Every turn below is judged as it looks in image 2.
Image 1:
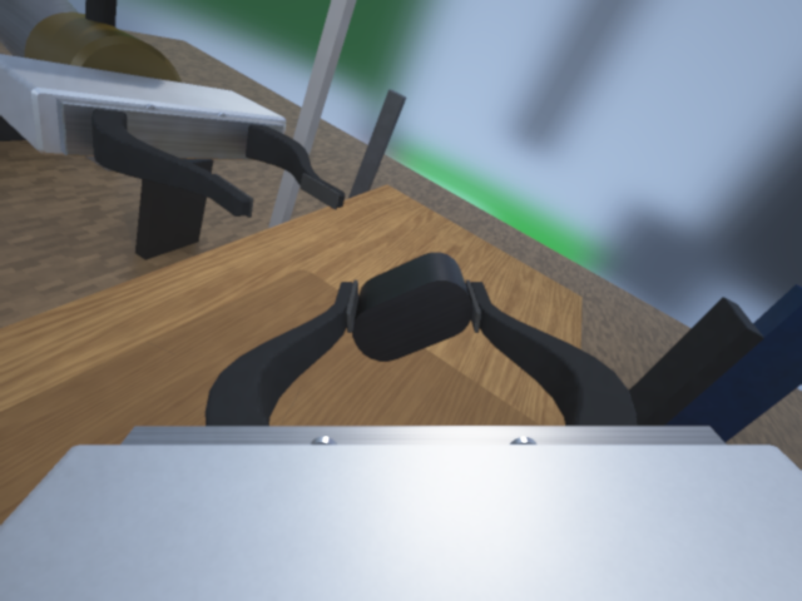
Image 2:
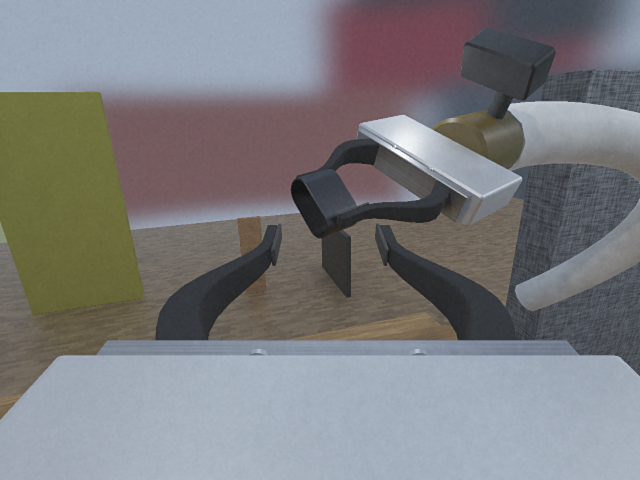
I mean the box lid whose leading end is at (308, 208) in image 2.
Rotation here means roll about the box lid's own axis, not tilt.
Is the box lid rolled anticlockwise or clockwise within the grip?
clockwise

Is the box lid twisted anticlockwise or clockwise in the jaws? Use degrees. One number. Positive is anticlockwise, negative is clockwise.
-26
